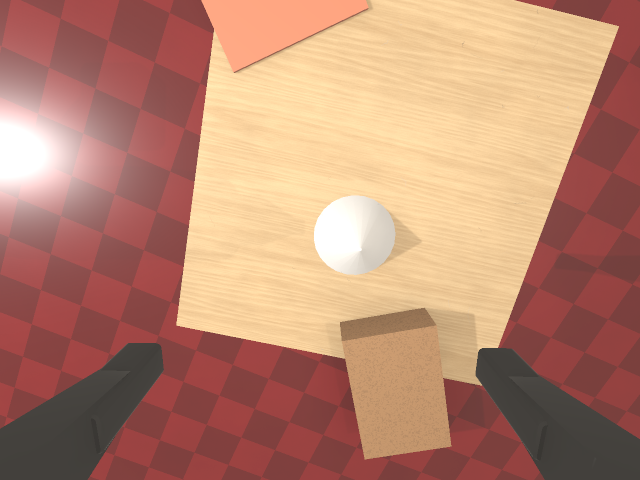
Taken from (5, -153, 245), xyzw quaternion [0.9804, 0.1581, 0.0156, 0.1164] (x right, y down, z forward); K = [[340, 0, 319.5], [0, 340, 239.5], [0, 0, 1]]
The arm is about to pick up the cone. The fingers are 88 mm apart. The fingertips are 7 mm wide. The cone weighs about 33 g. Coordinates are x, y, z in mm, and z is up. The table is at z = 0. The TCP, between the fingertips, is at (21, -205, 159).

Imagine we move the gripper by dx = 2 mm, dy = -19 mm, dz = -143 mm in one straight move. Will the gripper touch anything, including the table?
No
